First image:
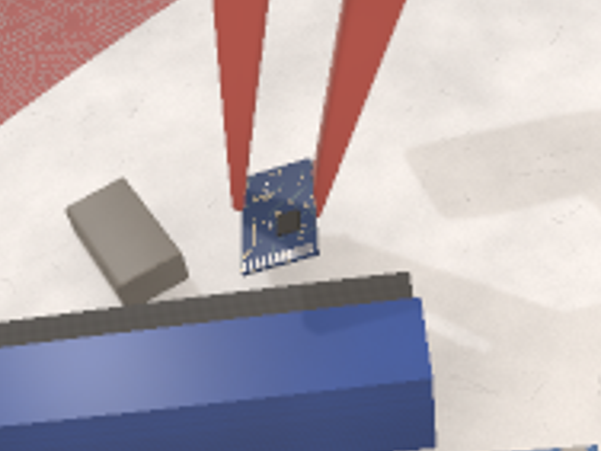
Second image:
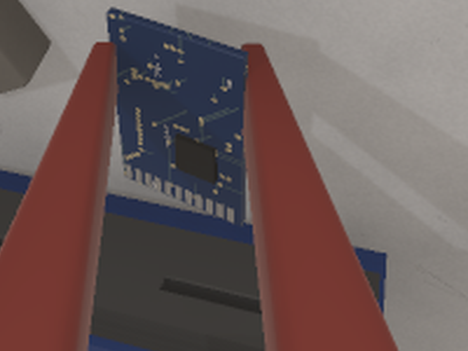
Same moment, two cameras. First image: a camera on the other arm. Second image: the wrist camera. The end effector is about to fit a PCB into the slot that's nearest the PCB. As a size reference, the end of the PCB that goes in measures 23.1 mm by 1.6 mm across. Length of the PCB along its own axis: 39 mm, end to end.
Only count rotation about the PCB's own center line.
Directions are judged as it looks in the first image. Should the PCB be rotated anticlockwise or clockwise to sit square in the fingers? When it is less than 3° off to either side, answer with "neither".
clockwise
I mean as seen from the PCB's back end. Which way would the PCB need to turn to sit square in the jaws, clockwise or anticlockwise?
anticlockwise
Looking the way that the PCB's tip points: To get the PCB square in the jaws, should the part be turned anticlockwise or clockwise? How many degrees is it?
anticlockwise, 27.5°
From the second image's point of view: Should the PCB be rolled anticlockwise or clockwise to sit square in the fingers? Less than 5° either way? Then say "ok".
anticlockwise
